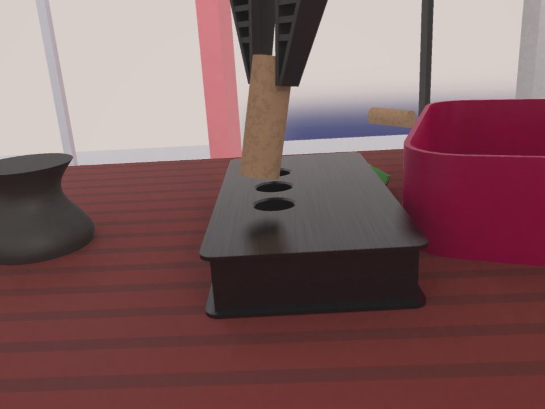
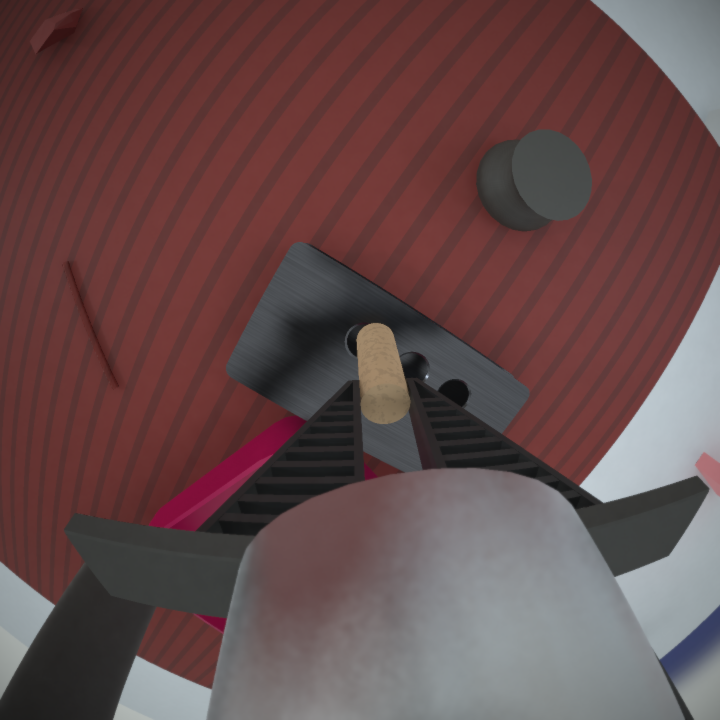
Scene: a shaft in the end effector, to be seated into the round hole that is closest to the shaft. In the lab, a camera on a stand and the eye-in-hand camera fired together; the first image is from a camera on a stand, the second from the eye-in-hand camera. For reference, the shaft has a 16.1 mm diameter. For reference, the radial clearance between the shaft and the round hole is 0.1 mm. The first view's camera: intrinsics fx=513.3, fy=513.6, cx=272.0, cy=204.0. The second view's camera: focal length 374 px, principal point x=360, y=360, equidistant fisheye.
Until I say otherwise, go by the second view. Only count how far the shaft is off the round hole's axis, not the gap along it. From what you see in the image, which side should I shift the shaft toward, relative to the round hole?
The left
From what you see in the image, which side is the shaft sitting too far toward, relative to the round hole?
The right
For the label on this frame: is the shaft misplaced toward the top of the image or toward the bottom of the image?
Top
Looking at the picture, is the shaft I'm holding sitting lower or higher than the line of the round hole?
higher
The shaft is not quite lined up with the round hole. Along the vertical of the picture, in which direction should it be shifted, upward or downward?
Downward
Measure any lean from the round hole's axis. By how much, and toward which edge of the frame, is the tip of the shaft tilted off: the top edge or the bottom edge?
13° toward the top edge
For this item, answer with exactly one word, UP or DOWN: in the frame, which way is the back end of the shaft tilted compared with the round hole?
DOWN
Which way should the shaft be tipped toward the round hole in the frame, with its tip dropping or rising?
dropping
